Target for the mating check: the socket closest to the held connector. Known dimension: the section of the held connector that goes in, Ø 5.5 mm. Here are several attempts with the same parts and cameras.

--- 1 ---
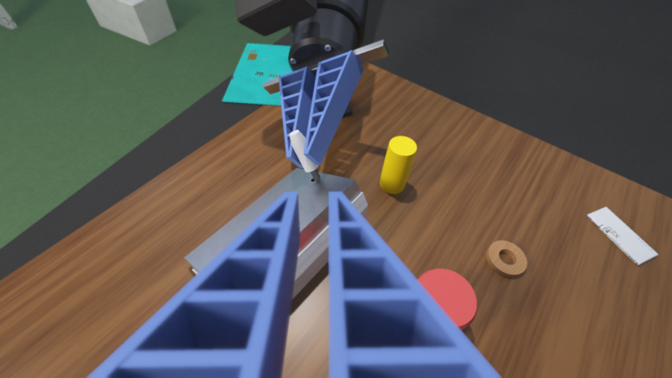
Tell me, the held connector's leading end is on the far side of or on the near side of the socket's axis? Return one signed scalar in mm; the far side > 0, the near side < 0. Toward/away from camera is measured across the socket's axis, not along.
-4
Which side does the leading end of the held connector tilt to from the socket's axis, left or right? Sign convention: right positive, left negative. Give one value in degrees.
2
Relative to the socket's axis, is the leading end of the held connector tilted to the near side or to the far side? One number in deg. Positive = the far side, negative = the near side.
-1

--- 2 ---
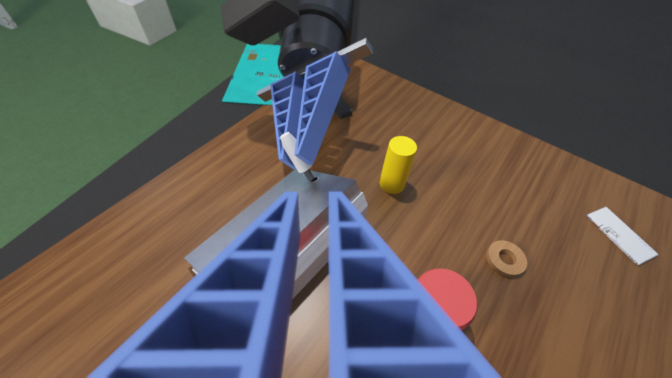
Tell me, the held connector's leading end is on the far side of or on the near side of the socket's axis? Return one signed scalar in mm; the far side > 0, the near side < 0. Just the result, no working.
1
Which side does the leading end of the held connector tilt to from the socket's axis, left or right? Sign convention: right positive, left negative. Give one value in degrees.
5
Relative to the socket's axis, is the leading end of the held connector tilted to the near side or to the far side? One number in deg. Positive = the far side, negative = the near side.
-4

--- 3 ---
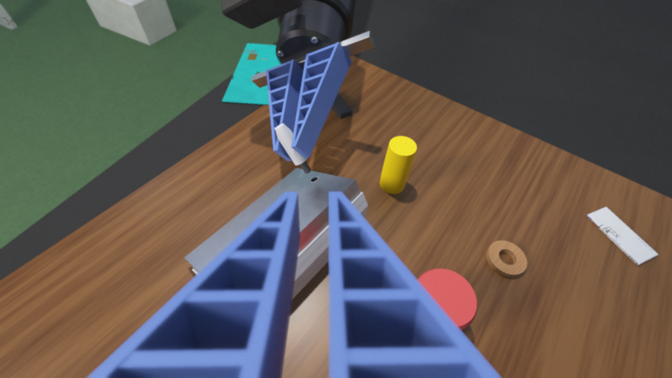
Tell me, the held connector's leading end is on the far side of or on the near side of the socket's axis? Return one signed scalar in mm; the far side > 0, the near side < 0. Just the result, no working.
0
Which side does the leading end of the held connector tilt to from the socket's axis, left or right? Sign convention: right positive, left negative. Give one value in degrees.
7
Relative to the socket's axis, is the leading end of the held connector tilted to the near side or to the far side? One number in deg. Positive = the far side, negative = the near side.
-6

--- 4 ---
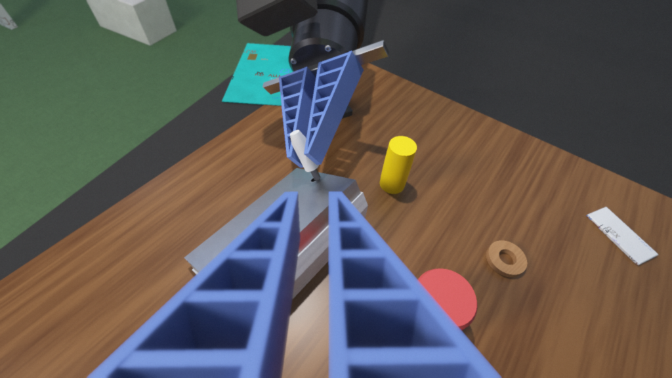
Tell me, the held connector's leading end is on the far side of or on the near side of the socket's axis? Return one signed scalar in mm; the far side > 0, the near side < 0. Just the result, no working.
-3
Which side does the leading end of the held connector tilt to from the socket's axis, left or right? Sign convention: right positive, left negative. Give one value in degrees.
2
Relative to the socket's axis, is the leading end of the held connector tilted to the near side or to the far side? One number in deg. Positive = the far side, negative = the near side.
-1
